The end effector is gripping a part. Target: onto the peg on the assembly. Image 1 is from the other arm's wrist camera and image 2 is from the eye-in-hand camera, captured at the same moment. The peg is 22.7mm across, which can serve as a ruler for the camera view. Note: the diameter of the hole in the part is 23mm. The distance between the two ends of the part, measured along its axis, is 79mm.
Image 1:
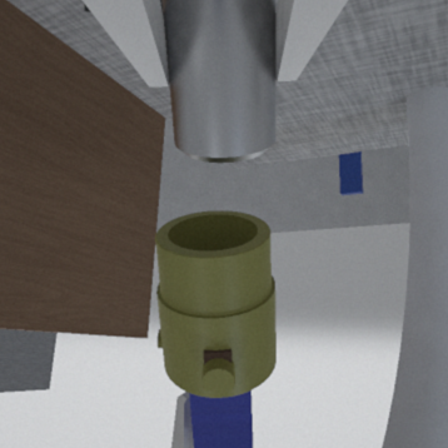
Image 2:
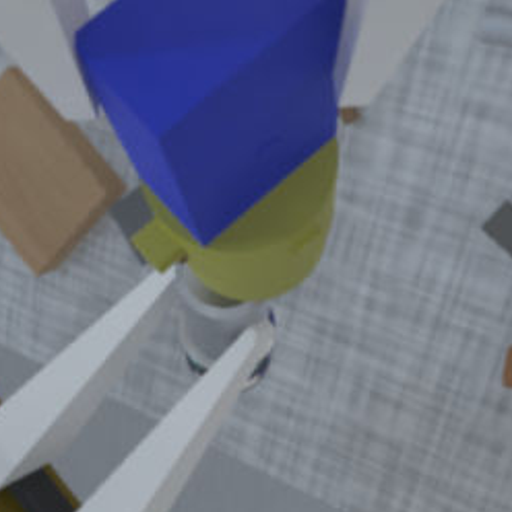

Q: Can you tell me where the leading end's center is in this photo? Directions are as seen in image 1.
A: [213, 231]
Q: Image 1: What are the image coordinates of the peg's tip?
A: [225, 147]
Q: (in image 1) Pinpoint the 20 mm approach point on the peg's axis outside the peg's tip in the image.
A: [228, 225]
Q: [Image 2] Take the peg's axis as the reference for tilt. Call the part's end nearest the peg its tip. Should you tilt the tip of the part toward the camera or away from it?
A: toward
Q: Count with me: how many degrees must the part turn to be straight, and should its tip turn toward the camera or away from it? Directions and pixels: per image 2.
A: 4 degrees, toward the camera.
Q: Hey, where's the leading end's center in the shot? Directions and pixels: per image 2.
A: [253, 230]
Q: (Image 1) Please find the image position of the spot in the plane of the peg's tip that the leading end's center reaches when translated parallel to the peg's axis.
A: [207, 141]
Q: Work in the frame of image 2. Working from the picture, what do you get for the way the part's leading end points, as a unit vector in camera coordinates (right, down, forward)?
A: [0.10, 0.23, 0.97]
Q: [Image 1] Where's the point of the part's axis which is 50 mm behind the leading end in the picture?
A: [222, 391]
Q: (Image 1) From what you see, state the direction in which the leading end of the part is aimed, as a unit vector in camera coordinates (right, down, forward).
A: [-0.05, -0.94, -0.33]
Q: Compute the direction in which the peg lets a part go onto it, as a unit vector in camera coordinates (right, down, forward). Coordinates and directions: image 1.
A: [-0.04, -0.91, -0.42]
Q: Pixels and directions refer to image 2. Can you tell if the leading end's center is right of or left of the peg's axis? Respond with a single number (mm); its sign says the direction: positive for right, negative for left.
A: 6.2
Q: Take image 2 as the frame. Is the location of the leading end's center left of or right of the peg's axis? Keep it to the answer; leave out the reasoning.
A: Right
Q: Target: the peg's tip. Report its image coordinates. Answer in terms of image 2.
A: [224, 268]
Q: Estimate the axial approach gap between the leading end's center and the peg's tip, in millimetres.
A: 24.1 mm
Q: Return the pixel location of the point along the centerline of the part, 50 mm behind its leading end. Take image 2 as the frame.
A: [230, 124]
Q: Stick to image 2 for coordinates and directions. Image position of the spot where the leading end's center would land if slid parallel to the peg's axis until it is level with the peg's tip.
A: [251, 268]
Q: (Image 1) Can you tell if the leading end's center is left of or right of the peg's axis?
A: Left
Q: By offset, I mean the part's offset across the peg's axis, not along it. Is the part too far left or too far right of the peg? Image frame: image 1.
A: left
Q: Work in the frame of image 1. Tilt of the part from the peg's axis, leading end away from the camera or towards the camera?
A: Away
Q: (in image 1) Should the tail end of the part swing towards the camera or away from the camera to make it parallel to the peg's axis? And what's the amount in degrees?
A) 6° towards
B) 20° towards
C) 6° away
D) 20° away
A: C
